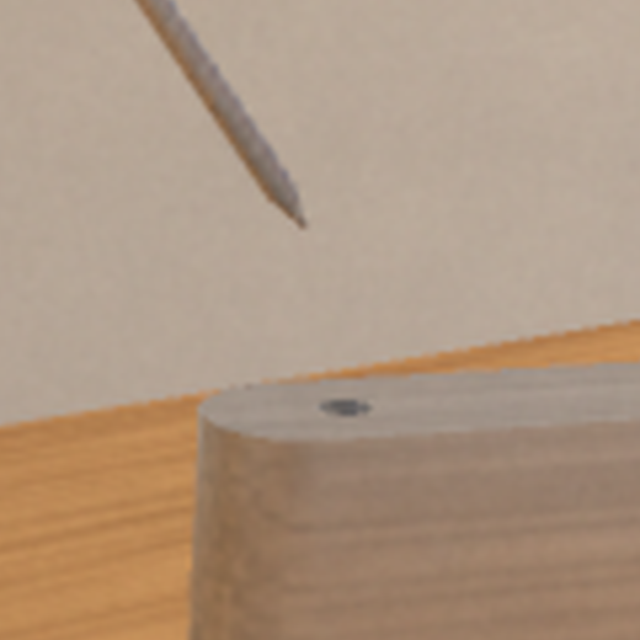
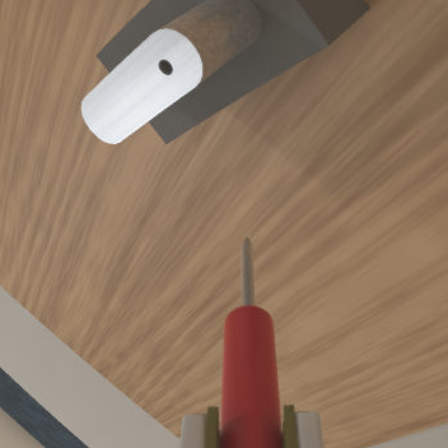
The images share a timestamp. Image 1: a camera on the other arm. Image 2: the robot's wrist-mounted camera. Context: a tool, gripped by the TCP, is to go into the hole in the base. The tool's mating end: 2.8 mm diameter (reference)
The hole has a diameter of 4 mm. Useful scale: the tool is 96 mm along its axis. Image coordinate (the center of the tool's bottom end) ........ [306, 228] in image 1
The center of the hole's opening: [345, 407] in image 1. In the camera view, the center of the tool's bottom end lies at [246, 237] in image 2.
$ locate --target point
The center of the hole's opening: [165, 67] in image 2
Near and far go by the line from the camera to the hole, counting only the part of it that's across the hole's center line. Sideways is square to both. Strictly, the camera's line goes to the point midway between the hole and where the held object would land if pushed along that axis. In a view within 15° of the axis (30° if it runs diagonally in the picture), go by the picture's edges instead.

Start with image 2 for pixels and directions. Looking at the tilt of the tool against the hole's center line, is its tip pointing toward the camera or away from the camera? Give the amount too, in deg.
Away, 33°
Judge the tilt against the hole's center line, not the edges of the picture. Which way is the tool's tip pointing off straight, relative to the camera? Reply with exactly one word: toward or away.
away
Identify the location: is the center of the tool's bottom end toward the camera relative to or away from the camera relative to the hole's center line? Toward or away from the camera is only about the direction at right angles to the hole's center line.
Away
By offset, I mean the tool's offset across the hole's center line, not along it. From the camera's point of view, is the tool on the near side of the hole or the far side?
The far side.
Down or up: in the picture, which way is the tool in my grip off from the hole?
down
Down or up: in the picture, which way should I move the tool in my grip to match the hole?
up
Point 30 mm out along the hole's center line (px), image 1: [367, 17]
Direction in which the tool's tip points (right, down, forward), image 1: [0.46, 0.82, 0.33]
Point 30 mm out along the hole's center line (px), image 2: [75, 135]
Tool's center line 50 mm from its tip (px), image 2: [249, 366]
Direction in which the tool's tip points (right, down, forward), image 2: [0.00, -0.53, 0.85]
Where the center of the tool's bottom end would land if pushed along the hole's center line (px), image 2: [252, 230]
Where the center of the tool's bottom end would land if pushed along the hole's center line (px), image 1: [304, 259]
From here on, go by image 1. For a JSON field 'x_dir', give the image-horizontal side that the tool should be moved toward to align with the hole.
right
